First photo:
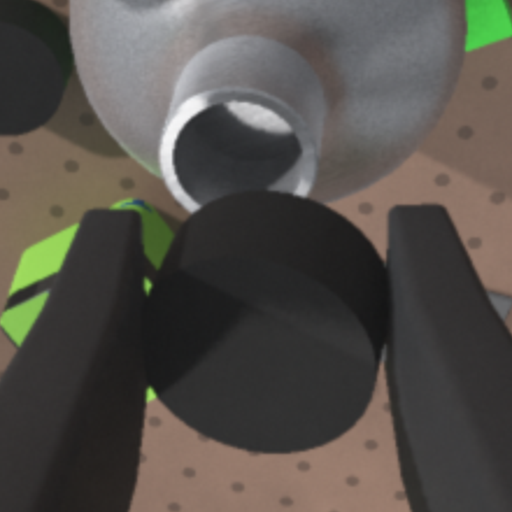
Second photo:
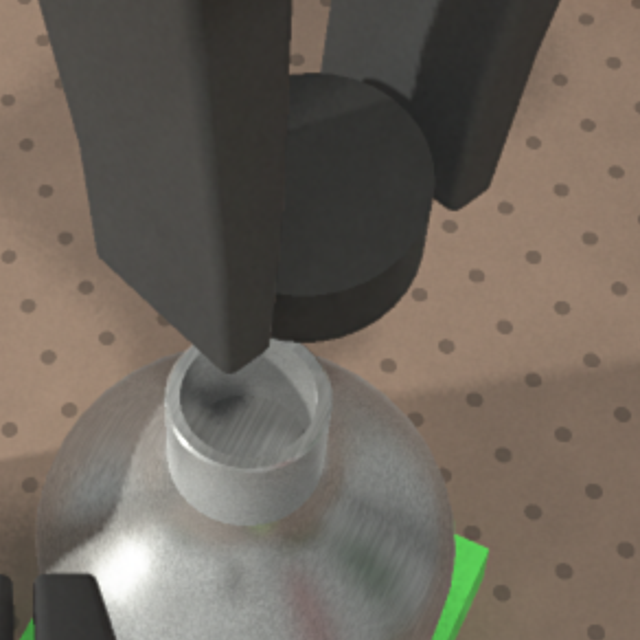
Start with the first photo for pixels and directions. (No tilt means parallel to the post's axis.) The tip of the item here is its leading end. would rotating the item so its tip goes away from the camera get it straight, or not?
yes

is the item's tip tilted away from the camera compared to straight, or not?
no

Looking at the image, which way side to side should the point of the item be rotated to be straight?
Left

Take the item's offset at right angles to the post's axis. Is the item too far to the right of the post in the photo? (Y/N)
Y

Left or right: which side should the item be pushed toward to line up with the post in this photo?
left

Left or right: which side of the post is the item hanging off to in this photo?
right
